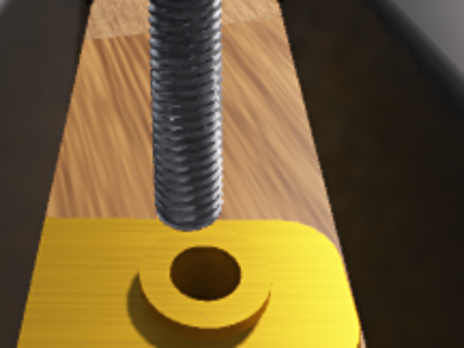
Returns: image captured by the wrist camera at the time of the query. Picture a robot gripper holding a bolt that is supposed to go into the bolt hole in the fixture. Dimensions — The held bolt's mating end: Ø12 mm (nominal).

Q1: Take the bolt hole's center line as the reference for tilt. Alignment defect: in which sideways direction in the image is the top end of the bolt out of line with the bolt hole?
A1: Left
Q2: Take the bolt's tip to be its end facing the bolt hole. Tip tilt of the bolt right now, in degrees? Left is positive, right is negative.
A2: -2°
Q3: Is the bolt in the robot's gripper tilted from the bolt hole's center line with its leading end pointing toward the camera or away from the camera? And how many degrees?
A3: 0°
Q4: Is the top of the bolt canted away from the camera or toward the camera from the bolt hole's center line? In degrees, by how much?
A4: 0°
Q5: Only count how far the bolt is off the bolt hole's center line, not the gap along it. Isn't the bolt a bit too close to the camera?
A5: Yes
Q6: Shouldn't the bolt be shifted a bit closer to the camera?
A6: No
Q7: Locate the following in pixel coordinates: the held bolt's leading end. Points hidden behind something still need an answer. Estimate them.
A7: (188, 209)
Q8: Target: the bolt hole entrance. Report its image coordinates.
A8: (205, 272)
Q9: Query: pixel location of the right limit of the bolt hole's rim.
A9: (241, 273)
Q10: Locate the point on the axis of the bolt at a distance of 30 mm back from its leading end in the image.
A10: (185, 54)
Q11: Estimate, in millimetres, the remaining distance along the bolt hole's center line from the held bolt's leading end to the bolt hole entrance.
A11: 15 mm
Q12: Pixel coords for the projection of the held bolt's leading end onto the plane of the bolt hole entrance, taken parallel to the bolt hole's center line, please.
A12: (186, 278)
